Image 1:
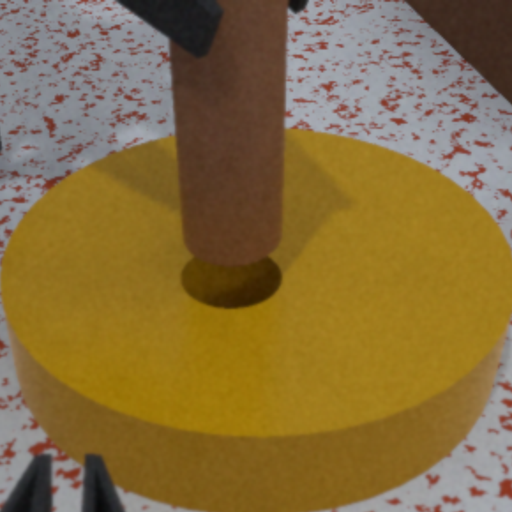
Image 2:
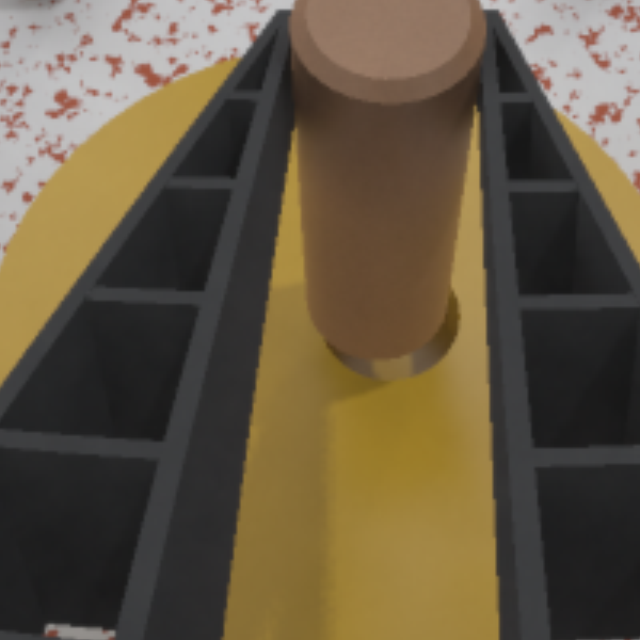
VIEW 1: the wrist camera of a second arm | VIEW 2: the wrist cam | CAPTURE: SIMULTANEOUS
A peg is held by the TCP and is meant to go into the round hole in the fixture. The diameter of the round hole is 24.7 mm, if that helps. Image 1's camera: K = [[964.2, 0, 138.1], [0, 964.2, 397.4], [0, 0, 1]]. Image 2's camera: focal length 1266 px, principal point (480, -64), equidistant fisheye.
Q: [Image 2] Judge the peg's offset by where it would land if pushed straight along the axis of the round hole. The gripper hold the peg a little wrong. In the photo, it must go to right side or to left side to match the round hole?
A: Right side

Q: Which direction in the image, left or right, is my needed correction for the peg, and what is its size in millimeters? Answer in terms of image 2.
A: Right, 2 mm

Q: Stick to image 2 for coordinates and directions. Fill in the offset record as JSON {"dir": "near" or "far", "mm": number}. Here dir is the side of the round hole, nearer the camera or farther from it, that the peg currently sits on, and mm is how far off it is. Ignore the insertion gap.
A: {"dir": "near", "mm": 1}

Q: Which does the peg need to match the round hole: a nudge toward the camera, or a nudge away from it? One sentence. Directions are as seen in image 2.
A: It needs a nudge away from the camera.

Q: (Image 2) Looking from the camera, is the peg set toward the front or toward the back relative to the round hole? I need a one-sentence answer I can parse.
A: It is set toward the front.

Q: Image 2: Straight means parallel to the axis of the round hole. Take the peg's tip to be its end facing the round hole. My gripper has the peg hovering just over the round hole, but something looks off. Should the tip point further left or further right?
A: Further right.

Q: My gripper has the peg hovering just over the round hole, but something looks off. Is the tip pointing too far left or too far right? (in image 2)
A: Too far left.

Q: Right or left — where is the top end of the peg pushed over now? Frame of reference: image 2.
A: It is pushed over to the right.
